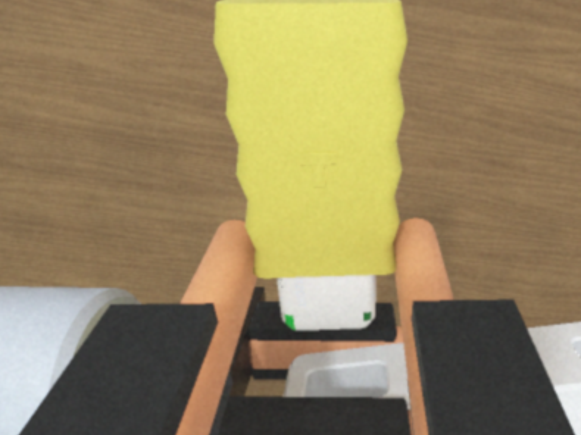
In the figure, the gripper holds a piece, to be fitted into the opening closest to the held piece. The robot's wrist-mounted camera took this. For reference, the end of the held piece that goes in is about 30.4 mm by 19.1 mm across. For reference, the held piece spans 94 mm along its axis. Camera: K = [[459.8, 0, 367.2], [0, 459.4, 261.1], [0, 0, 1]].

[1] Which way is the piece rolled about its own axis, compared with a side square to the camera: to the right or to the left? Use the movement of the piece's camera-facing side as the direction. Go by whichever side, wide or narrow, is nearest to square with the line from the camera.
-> left
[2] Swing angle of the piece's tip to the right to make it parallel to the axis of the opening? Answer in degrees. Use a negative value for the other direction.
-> 6
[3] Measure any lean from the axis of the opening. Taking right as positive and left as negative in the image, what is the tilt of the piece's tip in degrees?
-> -6°
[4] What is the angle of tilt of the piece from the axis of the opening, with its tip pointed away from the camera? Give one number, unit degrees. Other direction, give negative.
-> 10
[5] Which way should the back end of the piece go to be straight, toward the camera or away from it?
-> Away from the camera, by 10°.
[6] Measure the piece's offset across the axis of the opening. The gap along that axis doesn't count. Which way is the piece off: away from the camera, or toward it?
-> toward
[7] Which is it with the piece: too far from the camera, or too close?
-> Too close to the camera, 2.3 mm.
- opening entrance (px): [345, 381]
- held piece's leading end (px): [329, 312]
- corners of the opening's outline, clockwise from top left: [307, 369], [385, 360], [387, 394], [302, 403]
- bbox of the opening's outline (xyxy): [302, 360, 387, 403]
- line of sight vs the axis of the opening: 51 degrees
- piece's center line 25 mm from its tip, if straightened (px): [317, 246]
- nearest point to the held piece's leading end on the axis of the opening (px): [332, 308]
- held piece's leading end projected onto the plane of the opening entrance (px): [343, 385]
